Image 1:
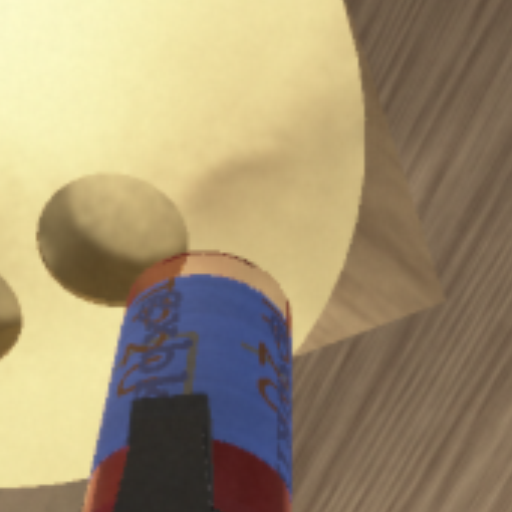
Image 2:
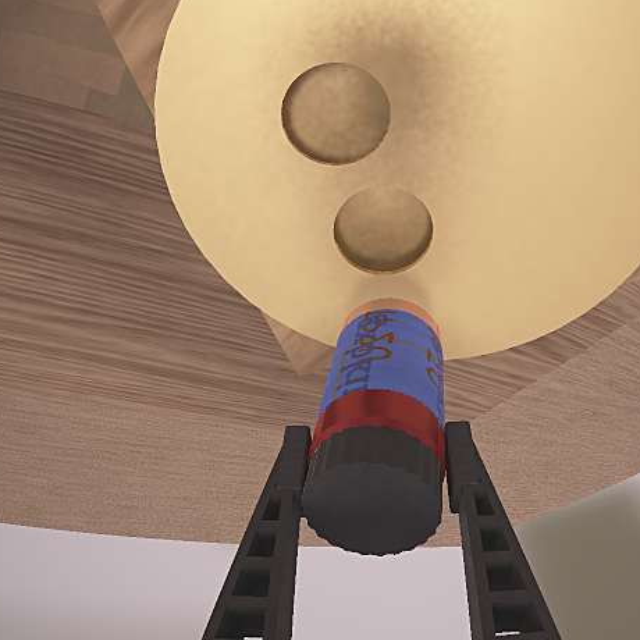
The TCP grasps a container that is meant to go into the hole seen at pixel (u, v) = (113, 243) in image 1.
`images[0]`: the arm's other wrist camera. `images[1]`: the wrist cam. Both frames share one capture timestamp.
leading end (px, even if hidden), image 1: (208, 314)
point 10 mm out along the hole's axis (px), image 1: (110, 265)
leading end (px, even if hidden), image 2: (390, 341)
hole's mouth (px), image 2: (383, 232)
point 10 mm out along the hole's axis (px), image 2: (383, 244)
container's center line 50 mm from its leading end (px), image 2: (379, 441)
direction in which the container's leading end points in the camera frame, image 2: [0.04, -0.59, 0.81]
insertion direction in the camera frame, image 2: [-0.03, -0.66, 0.75]
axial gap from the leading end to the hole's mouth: 36.2 mm
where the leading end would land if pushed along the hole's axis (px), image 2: (389, 284)
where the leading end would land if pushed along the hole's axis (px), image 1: (205, 227)

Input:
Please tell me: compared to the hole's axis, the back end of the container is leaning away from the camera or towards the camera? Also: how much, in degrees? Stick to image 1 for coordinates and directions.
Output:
away, 5 degrees

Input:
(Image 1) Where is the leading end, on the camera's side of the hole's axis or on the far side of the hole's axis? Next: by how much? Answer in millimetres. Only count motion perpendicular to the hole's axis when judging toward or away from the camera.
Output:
camera's side, 5.7 mm

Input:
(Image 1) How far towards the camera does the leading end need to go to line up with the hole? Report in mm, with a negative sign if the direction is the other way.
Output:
-5.7

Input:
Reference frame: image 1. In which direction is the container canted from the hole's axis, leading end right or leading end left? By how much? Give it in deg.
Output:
right, 5 degrees

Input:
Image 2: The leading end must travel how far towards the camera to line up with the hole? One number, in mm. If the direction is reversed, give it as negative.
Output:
22.4

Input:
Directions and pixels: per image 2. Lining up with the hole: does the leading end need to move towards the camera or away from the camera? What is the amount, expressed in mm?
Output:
towards, 22.4 mm

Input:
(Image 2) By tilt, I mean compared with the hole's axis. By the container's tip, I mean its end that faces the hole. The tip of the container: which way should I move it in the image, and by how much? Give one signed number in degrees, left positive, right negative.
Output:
4°
